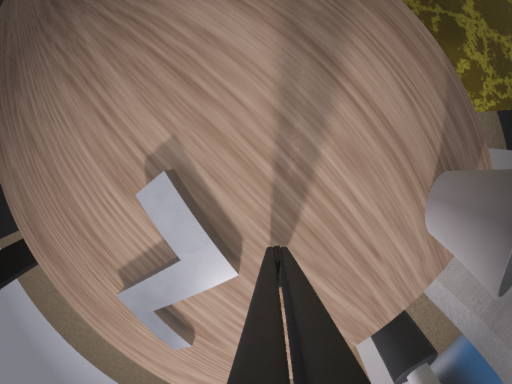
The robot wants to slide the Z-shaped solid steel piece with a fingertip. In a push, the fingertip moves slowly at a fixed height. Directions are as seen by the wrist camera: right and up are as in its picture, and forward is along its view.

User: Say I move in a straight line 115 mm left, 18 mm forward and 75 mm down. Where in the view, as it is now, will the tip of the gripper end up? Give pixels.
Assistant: (143, 319)

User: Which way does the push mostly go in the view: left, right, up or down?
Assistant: left

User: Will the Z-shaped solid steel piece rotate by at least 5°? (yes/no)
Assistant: yes
